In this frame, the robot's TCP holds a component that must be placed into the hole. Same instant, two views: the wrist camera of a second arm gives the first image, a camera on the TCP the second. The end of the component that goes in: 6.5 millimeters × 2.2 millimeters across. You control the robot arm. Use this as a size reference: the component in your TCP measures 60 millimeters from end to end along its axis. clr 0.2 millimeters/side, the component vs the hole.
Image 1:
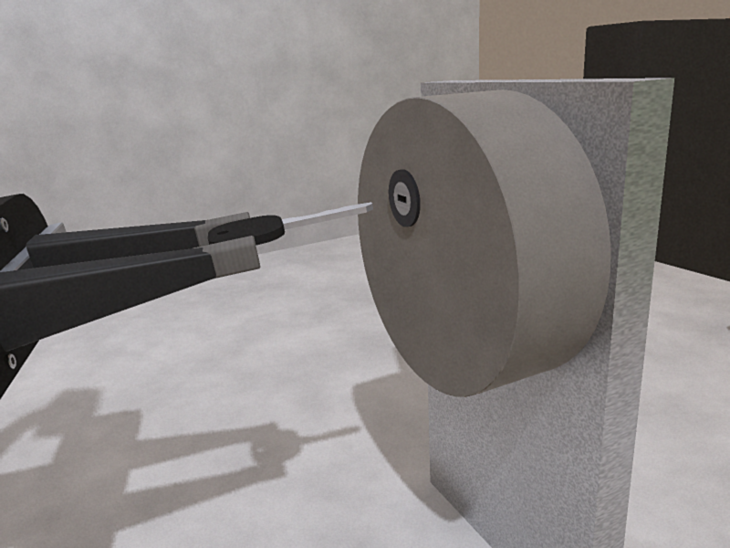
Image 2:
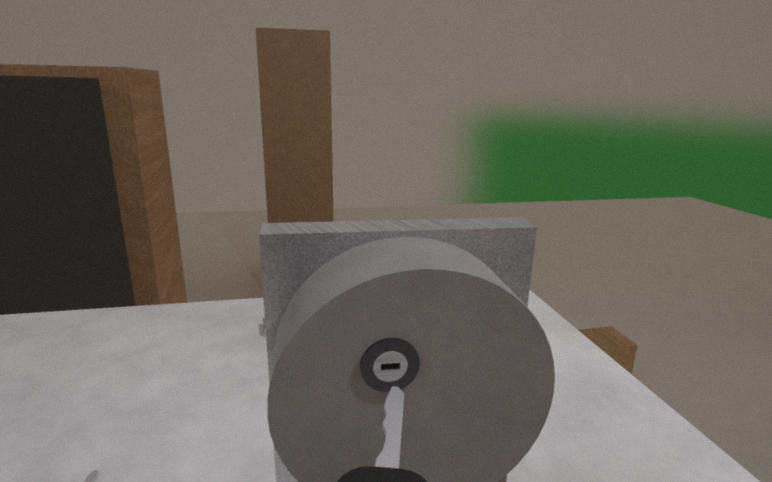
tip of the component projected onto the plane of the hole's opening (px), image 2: x=389, y=368
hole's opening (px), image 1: x=402, y=198
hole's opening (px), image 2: x=390, y=366
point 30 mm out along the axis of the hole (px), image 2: x=406, y=420
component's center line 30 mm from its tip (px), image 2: x=387, y=461
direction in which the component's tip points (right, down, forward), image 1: [0.96, -0.22, 0.16]
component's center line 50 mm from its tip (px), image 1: x=236, y=234
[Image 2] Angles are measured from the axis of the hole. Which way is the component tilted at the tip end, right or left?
Right
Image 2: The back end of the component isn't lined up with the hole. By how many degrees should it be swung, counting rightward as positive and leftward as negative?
+14°
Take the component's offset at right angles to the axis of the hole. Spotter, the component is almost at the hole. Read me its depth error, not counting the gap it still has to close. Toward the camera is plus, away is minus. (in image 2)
-0.8 mm
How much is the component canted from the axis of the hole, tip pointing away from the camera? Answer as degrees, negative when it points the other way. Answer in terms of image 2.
-2
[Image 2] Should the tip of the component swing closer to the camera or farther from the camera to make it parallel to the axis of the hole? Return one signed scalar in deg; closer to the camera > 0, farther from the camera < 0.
-2
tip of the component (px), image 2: x=394, y=389
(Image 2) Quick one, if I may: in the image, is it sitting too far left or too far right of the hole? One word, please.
left
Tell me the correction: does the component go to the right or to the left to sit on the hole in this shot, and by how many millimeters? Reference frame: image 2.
To the right, 0.7 millimeters
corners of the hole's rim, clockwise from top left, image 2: x=380, y=363, x=400, y=362, x=399, y=369, x=380, y=370
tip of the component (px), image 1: x=372, y=205
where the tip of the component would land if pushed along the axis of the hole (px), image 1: x=401, y=200
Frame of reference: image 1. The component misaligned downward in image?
Yes
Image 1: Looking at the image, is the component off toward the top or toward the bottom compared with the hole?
It's off toward the bottom of the image.
